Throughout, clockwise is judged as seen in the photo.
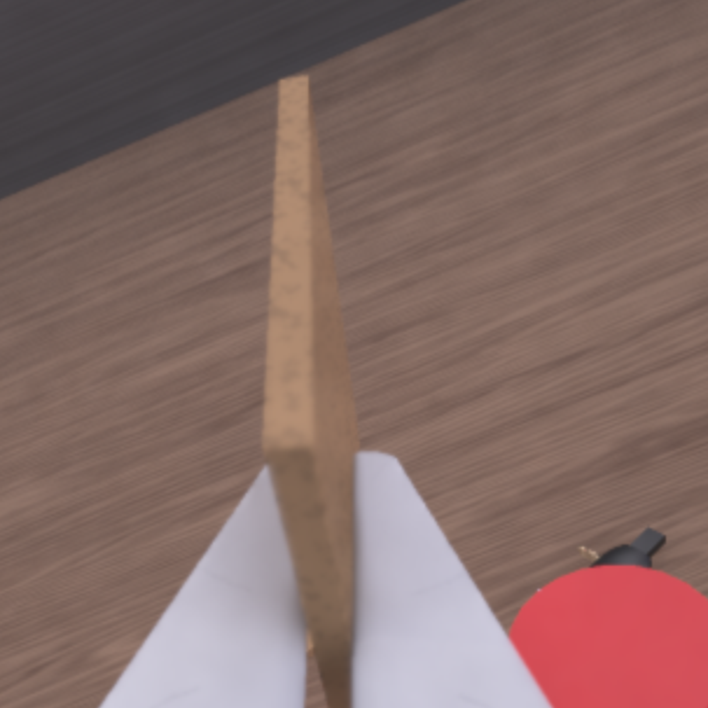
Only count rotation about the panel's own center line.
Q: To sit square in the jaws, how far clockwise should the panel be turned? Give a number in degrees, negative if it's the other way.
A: 8
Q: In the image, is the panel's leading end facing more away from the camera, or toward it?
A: Away
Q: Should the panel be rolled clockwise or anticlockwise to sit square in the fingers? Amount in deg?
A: Clockwise, 8 degrees
